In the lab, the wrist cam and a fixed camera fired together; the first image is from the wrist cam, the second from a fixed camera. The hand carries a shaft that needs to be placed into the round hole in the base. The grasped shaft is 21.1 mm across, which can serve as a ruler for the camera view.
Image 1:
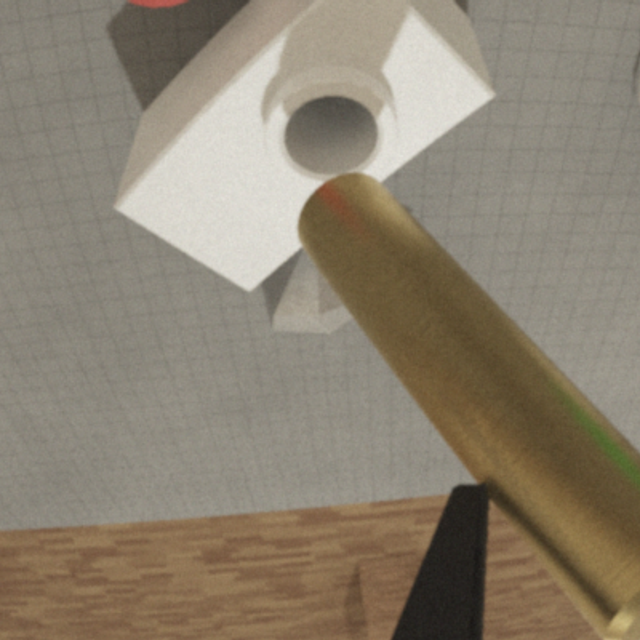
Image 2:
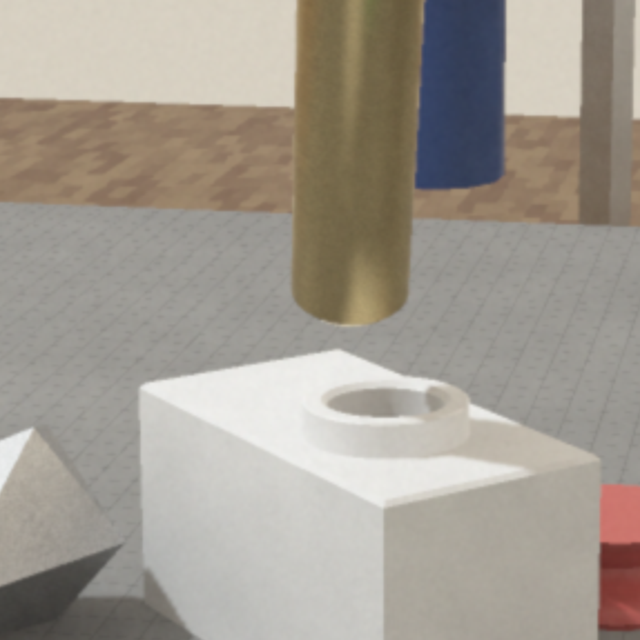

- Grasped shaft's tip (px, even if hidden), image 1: (340, 214)
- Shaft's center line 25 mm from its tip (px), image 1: (394, 278)
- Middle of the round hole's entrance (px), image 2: (385, 398)
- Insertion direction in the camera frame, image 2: [-0.01, 0.97, 0.23]
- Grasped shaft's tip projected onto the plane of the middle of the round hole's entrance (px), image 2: (350, 399)
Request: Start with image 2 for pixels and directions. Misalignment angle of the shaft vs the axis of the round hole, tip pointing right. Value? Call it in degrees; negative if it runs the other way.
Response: -2
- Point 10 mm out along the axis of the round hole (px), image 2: (385, 345)
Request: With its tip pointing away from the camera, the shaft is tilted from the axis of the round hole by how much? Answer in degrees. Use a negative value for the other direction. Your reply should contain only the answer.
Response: 22
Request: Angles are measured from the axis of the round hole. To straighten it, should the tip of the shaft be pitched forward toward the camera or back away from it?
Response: The tip should be pitched forward toward the camera.
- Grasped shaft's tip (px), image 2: (349, 296)
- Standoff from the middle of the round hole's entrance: 0.019 m
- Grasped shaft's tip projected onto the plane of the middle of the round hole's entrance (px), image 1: (338, 161)
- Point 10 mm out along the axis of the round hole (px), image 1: (331, 164)
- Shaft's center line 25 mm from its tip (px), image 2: (354, 181)
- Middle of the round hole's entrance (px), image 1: (331, 139)
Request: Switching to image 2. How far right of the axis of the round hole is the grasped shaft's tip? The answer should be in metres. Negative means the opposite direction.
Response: -0.006
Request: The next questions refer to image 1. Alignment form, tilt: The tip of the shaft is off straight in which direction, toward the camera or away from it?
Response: The tip is off straight by 6° away from the camera.
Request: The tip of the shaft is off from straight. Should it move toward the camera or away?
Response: toward
